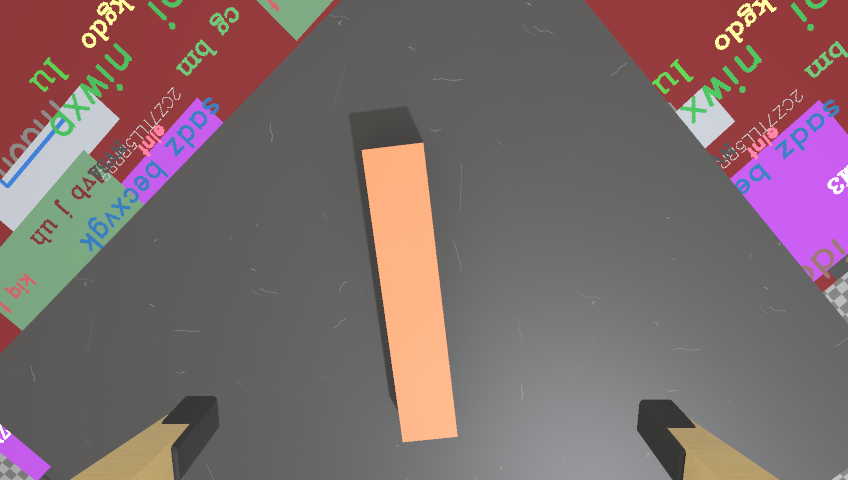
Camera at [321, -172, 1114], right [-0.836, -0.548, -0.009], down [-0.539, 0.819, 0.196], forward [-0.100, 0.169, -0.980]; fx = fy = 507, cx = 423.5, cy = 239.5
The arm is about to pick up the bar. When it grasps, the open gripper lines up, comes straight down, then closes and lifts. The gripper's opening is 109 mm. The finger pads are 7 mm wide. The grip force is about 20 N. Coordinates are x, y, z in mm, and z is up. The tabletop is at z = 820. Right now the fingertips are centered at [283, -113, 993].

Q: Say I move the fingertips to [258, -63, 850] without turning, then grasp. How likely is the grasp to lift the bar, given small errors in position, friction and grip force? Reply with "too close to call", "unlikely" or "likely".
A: unlikely
